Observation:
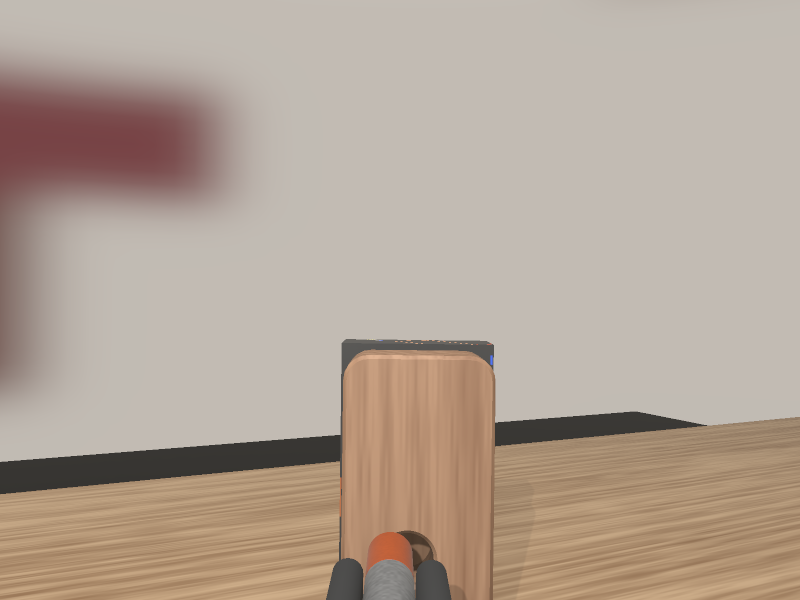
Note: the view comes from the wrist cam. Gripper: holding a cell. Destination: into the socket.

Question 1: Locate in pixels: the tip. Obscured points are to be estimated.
(390, 553)
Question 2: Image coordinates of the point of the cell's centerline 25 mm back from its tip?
(389, 596)
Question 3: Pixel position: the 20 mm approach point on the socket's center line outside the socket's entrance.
(408, 594)
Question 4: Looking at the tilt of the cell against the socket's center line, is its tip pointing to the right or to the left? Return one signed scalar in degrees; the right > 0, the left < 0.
0
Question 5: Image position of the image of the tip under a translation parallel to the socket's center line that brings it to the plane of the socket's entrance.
(390, 553)
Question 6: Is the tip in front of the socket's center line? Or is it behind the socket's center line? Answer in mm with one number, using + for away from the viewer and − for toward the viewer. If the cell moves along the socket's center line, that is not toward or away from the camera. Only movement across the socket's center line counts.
-1.7
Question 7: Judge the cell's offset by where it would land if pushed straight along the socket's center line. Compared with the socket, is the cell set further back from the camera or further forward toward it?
Further forward
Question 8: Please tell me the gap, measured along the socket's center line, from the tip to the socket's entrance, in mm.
0.2 mm
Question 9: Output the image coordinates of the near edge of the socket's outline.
(407, 534)
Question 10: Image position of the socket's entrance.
(407, 560)
